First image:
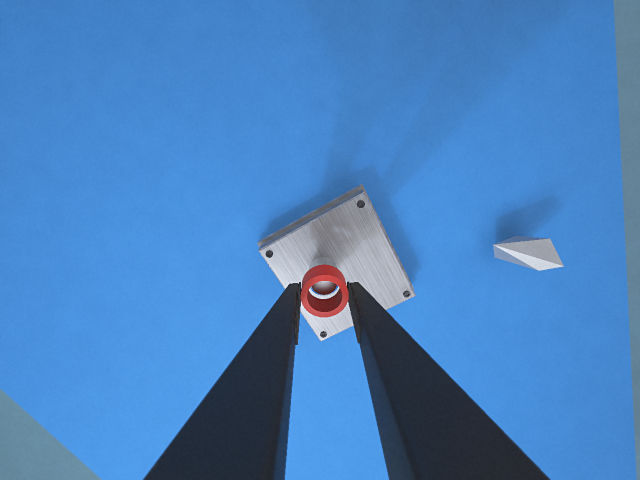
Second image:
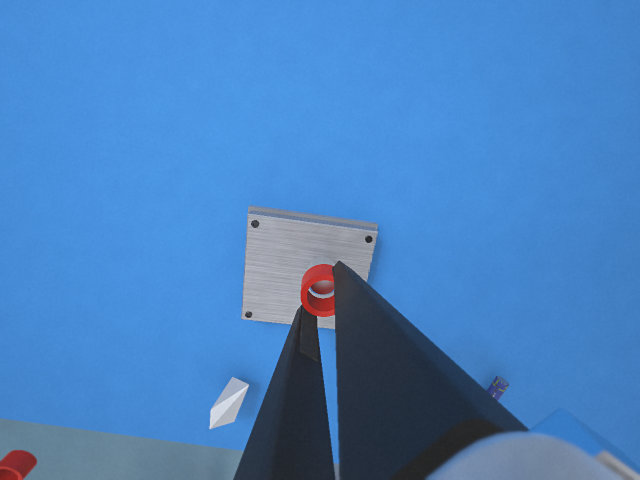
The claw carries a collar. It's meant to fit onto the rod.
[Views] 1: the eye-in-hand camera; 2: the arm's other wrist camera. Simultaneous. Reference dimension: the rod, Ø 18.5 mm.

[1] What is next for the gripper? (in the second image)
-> It's lined up and straight, so guide it straight on.
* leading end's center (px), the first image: (323, 284)
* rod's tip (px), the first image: (324, 283)
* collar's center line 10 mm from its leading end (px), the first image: (324, 293)
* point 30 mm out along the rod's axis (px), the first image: (326, 311)
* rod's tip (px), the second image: (322, 282)
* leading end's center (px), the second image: (323, 284)
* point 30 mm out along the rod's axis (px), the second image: (325, 311)
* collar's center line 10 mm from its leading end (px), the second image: (324, 292)
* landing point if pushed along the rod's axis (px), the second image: (323, 282)
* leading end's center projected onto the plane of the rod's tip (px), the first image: (323, 283)
